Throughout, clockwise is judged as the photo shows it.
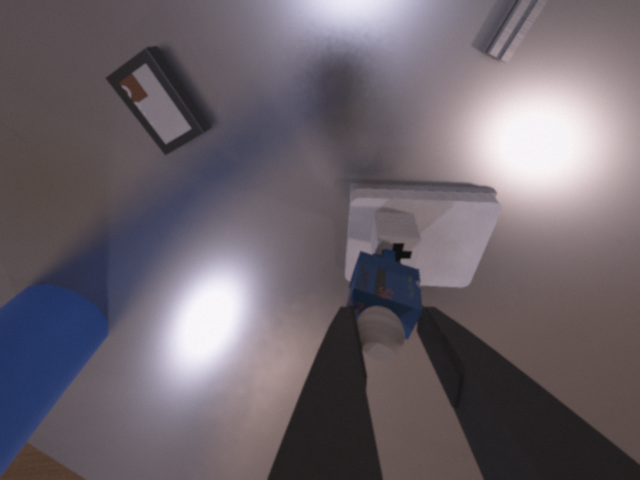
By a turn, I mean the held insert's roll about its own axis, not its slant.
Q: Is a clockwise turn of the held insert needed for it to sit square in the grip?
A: No

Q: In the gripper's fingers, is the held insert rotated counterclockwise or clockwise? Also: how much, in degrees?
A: Clockwise, 13 degrees
